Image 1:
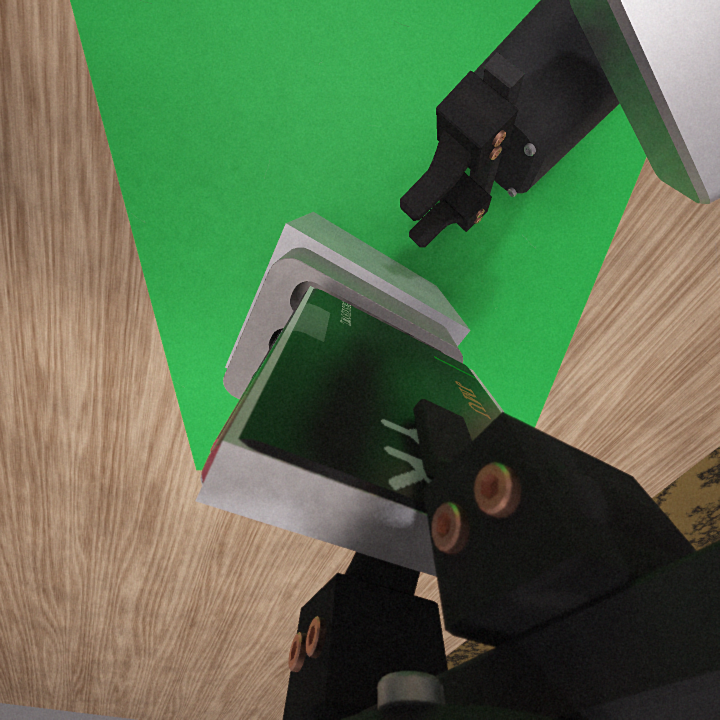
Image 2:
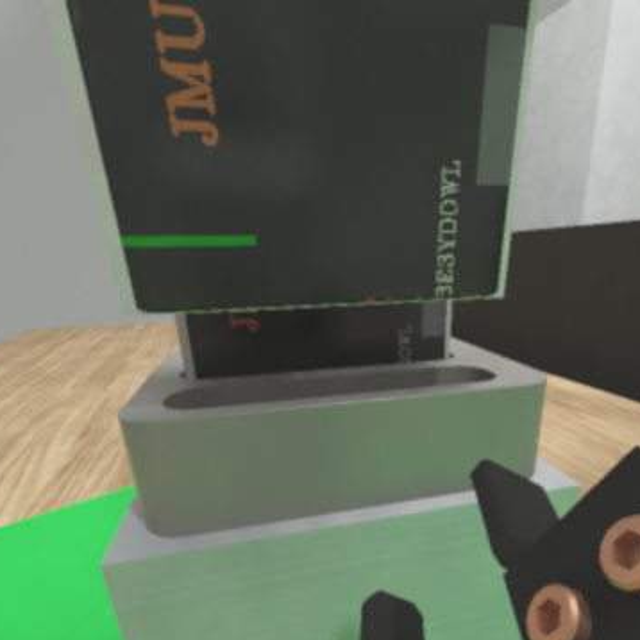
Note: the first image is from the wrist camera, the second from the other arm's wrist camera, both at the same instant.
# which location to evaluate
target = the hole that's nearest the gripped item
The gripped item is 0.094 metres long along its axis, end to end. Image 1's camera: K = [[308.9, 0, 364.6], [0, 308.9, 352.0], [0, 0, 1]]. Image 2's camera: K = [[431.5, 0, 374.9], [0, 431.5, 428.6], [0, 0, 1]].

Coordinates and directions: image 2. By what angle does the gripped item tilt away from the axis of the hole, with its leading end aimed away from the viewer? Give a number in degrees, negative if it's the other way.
3

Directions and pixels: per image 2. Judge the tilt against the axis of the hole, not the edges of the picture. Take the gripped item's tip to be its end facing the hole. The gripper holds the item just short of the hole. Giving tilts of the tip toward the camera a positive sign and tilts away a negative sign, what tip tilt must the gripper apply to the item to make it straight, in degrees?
+3°

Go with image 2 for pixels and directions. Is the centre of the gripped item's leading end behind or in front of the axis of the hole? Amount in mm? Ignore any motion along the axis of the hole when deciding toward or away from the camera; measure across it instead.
9.2 mm in front

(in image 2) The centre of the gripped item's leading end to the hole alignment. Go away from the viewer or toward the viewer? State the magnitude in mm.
9.2 mm away

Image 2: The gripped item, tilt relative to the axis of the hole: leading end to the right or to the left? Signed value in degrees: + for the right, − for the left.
-1

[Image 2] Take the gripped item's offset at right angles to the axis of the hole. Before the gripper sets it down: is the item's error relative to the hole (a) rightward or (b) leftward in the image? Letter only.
b

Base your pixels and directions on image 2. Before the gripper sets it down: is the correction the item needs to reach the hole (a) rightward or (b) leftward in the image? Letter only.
a

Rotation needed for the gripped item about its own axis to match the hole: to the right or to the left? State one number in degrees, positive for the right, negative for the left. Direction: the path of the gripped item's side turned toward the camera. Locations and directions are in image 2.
-1
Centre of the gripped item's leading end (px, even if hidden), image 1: [389, 342]
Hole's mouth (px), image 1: [371, 333]
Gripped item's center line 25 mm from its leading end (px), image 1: [396, 368]
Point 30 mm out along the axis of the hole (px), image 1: [373, 362]
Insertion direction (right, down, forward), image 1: [0.00, -0.46, 0.89]
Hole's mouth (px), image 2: [341, 384]
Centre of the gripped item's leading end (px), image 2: [331, 301]
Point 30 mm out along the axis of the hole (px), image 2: [336, 266]
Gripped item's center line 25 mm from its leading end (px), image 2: [325, 177]
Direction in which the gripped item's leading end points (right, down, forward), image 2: [0.00, 0.91, 0.42]
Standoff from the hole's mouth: 22.7 mm
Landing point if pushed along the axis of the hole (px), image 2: [336, 394]
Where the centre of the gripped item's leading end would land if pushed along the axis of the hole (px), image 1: [385, 323]
